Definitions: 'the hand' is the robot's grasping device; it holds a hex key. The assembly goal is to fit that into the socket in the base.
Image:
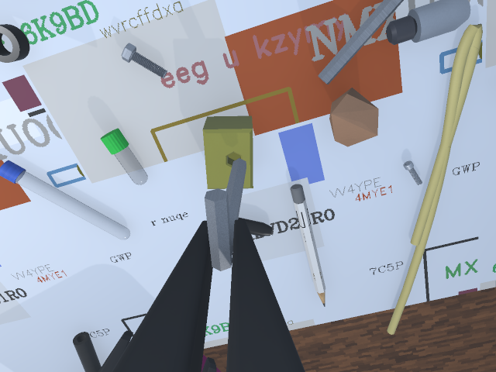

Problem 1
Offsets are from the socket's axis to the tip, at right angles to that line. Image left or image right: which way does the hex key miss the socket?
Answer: Image right
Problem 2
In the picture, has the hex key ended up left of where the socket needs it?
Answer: No
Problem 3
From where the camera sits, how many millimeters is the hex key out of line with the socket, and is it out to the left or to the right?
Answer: 3.6 mm, to the right
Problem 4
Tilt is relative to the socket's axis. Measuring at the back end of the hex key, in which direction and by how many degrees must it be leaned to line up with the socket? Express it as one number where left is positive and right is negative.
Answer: -4°
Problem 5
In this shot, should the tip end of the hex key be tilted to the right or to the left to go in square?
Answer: It should be tilted to the left.
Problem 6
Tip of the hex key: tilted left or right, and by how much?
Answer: Right by 4°
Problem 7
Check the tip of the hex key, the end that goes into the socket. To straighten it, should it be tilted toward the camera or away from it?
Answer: Away from it
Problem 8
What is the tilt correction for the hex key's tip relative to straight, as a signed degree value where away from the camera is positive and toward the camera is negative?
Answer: +3°
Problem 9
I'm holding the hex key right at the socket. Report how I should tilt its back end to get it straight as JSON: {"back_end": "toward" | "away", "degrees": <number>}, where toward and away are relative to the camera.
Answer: {"back_end": "toward", "degrees": 3}
